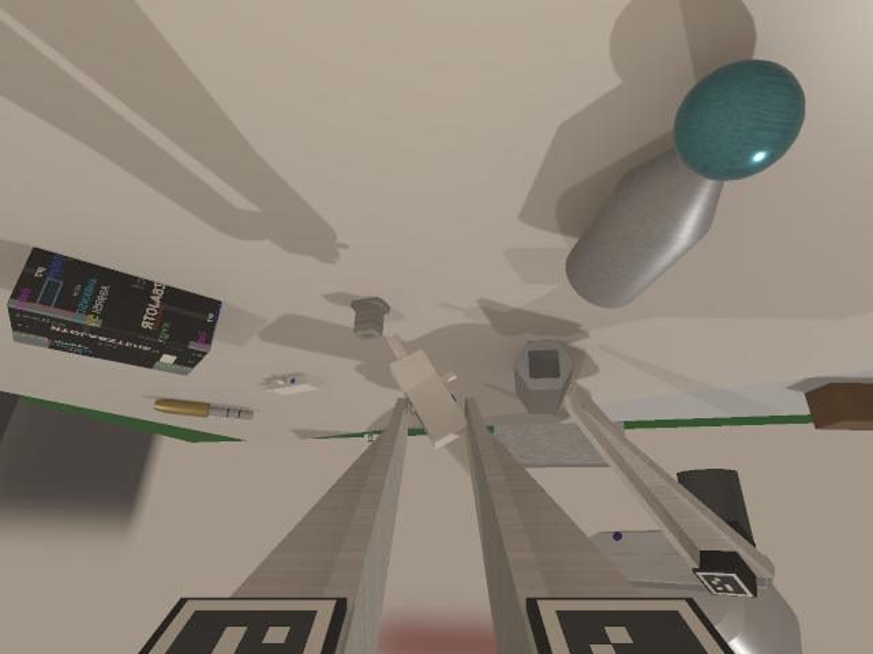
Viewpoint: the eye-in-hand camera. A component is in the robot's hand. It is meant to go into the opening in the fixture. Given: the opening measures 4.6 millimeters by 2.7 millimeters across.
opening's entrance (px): x=367, y=336
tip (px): x=392, y=337
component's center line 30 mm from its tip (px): x=436, y=410
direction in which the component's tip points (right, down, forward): [-0.49, -0.71, 0.50]
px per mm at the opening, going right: 2.7
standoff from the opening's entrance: 9.1 mm
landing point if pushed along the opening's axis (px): x=394, y=312
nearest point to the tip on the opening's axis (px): x=365, y=358
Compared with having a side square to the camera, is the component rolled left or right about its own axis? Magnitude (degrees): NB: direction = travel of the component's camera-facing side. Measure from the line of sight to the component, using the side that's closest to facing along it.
Can't tell exactly from this view: probably between 14° left and 37° right. A closer look or another angle would help.
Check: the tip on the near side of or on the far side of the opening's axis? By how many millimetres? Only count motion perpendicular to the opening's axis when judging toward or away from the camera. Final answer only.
near side, 22.1 mm
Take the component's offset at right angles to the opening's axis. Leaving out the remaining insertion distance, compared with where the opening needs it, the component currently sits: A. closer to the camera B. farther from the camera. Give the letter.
A
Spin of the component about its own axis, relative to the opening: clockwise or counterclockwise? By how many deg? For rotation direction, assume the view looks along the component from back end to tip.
Hard to tell from this view: probably between 32° clockwise and 19° counterclockwise. A closer look or another angle would help.
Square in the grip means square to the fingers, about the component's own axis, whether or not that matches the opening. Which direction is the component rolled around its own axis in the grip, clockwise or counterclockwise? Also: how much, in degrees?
Hard to tell from this view: somewhere between 39° clockwise and 12° counterclockwise. I'd look again from closer, or from another side.
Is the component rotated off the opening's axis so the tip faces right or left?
left
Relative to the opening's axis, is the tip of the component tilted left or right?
left
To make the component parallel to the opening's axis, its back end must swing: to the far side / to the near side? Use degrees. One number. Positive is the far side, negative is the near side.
+16
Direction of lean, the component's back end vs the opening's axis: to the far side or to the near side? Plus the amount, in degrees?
near side, 16°
